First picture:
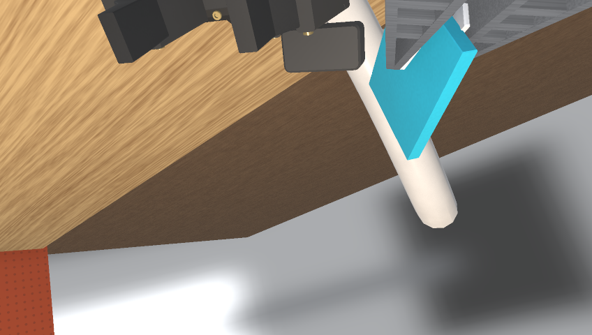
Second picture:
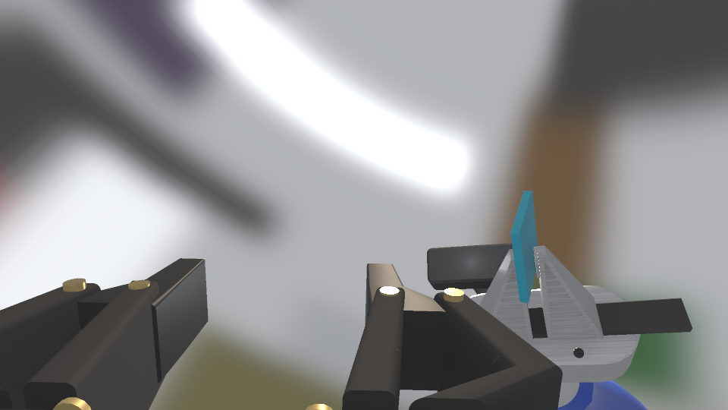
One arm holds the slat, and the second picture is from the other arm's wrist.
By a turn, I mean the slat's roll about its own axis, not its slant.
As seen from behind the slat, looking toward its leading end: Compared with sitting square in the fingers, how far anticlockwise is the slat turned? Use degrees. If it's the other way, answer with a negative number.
15.3
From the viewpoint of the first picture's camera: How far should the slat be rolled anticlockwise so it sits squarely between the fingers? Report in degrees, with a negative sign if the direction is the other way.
-15.3
